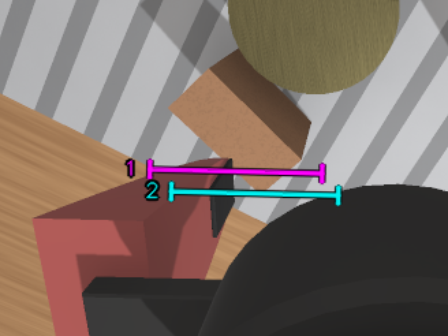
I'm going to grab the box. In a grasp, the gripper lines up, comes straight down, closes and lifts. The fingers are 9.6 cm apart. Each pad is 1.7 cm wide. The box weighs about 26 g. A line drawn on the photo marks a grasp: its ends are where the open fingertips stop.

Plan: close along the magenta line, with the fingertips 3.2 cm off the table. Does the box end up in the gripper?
No
